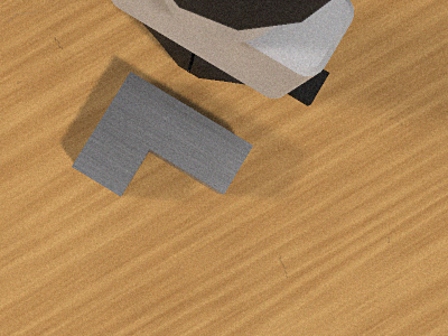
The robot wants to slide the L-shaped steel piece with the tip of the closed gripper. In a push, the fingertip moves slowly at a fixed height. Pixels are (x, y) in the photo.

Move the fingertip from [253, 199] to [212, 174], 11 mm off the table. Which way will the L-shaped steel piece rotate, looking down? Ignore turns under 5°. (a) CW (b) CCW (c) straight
c
